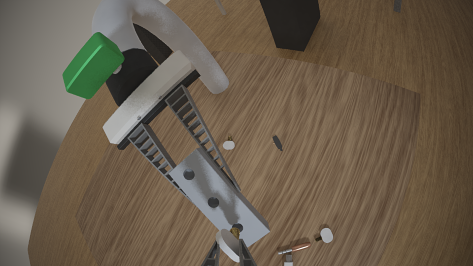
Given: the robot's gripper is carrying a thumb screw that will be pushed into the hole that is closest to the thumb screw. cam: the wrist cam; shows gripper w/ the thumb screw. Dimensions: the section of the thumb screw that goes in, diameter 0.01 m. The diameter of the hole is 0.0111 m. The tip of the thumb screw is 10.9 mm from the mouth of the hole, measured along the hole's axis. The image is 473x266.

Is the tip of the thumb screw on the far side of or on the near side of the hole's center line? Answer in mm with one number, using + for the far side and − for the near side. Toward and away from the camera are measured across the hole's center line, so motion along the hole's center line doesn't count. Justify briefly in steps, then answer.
Leading end at (234, 231), hole at (237, 228)
Gap along the axis ≈ 10.9 mm
Pushed straight in, it lands at (235, 226)
Its miss has a component of 1.3 px to the near side
Scale that way ≈ 0.89 px/mm
Offset = 1.3 / 0.89 = 1.5 mm
Final answer: -1.5

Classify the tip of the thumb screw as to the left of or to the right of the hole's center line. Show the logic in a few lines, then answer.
Leading end at (234, 231), hole at (237, 228)
Gap along the axis ≈ 10.9 mm
Pushed straight in, it lands at (235, 226)
Its miss has a component of 2.3 px left
Scale that way ≈ 1.04 px/mm
Offset = 2.3 / 1.04 = 2.2 mm
Final answer: left

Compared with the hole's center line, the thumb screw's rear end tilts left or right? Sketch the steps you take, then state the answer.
Leading end at (234, 231)
30 mm back along its center line: (230, 249)
If it were straight, that would be at (233, 249)
The difference has a component of 2.4 px left
At about 1.3 px/mm, that's 2.4 / 1.3 = 1.8 mm
Its rear end leans asin(1.8 / 30) = 3° that way, so its leading end points right
Final answer: left
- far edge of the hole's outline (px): (237, 232)
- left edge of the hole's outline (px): (231, 227)
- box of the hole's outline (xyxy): [231, 223, 243, 232]
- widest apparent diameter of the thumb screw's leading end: 11 px
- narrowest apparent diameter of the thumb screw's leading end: 9 px
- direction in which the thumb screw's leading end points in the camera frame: [0.10, -0.01, 0.99]
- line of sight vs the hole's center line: 27°
